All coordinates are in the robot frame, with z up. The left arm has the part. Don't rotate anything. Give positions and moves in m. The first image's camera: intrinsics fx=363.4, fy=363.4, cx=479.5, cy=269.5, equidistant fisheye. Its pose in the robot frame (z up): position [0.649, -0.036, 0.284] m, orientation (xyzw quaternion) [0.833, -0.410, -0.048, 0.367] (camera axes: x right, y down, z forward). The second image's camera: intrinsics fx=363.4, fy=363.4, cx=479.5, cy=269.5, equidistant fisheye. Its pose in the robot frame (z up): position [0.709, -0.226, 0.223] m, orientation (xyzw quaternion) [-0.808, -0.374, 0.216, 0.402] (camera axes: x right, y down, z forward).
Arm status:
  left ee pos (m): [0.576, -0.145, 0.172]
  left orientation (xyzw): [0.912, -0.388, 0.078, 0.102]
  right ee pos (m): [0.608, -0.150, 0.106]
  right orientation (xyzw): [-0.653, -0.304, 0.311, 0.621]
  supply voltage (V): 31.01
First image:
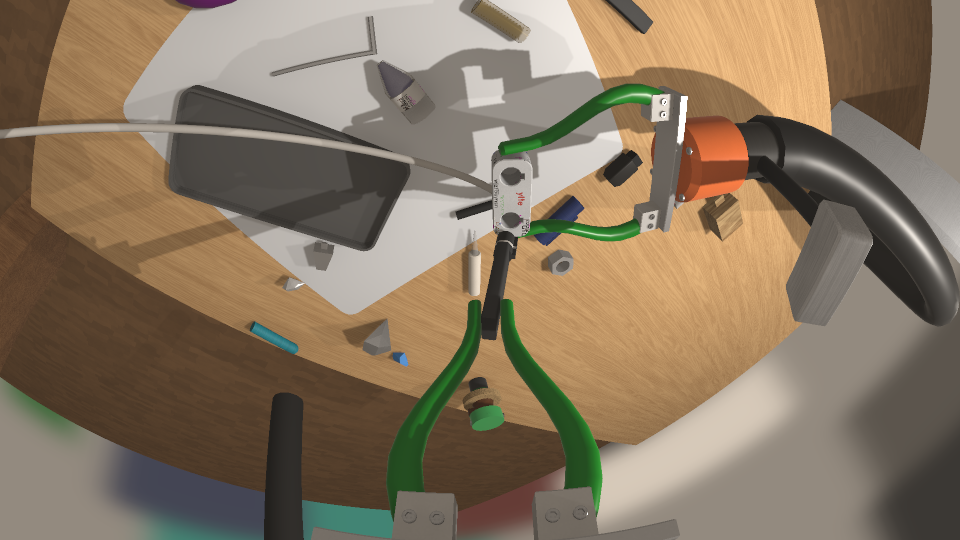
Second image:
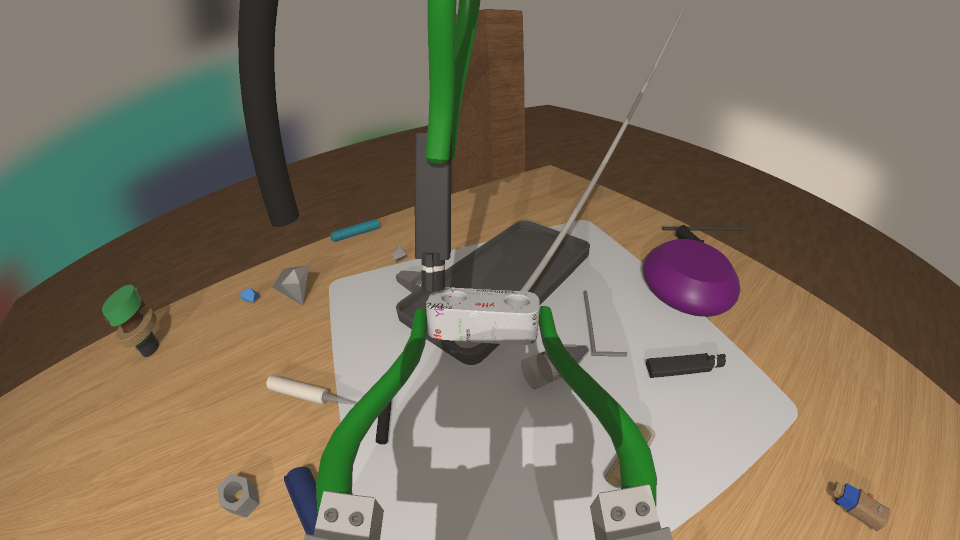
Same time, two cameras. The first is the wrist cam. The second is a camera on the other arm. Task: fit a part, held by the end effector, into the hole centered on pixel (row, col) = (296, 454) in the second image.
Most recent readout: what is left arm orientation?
[0.912, -0.388, 0.078, 0.102]
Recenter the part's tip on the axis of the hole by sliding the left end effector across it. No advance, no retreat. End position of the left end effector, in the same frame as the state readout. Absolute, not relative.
[0.585, -0.140, 0.172]
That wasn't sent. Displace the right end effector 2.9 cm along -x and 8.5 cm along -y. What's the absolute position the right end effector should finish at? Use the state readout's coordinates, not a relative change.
[0.579, -0.235, 0.106]
